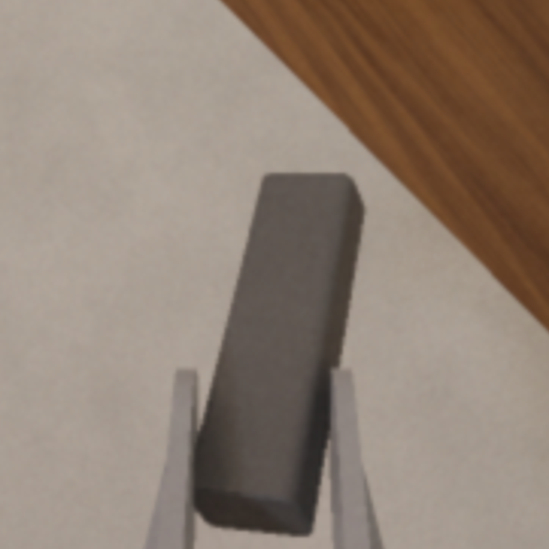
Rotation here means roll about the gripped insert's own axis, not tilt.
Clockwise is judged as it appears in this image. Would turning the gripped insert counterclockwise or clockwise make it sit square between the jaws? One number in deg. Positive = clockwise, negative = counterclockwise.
+17
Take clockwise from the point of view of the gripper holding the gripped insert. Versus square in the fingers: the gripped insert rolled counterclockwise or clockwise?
counterclockwise
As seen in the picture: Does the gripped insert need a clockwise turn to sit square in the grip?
yes
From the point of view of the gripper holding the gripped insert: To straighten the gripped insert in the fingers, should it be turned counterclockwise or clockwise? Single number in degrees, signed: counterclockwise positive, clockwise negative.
-17
